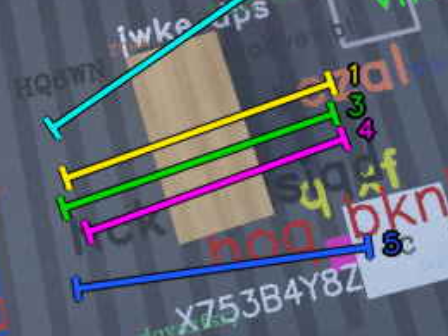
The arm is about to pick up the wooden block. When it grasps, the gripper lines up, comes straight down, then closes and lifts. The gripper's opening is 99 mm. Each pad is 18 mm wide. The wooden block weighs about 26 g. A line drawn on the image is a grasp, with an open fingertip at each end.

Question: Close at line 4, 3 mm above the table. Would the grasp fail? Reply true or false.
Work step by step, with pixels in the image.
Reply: Open fingertips: (88, 232) and (343, 138)
Way in: clear.
The fingers overlap it by 16 mm from their tips.
Width at the pads: 33 mm
Once gripped, the pads press on it head-on.
Weight: about 26 g
Center of mass: (198, 136), 18 mm horizontally from the middle of where it's gripped
The pads can hold that.
Answer: false
